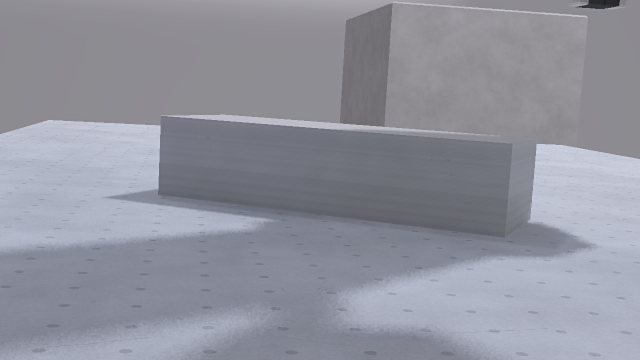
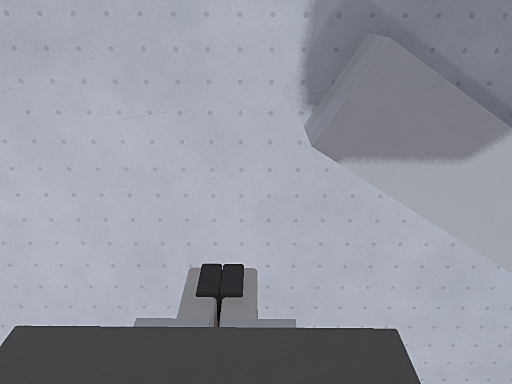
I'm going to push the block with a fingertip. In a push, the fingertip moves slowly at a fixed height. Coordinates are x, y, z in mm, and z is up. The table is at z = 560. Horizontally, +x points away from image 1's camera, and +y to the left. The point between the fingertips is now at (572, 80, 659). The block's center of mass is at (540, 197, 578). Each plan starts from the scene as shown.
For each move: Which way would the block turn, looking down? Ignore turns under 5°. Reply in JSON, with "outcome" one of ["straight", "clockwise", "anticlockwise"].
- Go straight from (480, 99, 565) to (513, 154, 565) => {"outcome": "straight"}
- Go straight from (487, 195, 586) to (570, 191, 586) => {"outcome": "anticlockwise"}
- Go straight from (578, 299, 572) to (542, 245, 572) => {"outcome": "anticlockwise"}
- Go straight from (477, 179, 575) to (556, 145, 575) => {"outcome": "anticlockwise"}
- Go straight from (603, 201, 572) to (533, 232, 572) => {"outcome": "anticlockwise"}
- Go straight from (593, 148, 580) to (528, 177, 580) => {"outcome": "clockwise"}
